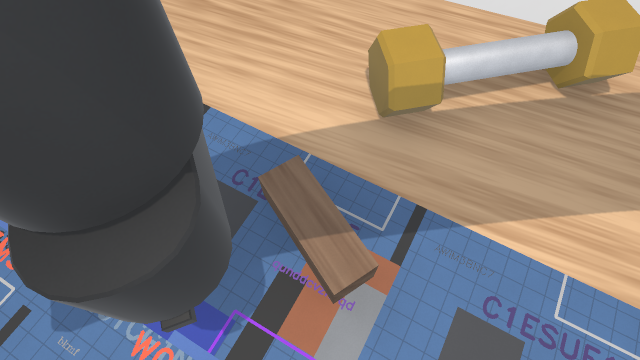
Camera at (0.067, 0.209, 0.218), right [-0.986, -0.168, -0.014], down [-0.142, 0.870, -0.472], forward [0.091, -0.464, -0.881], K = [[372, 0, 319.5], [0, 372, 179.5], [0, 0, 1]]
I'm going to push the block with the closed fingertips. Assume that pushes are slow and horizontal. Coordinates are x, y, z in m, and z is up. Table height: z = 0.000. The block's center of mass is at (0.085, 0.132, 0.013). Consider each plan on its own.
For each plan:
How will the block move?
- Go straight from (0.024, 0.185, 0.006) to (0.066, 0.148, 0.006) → It slides along with almost no turn.
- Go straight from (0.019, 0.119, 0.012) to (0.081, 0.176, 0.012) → It slides, and turns clockwise by about 50° (seen from above).
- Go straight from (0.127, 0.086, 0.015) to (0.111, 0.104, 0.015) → It slides along with almost no turn.
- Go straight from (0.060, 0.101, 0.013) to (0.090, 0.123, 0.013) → It slides, and turns counterclockwise by about 15° (seen from above).
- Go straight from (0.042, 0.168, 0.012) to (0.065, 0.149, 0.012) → It slides along with almost no turn.
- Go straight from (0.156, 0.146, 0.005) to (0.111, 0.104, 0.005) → It slides, and turns clockwise by about 25° (seen from above).
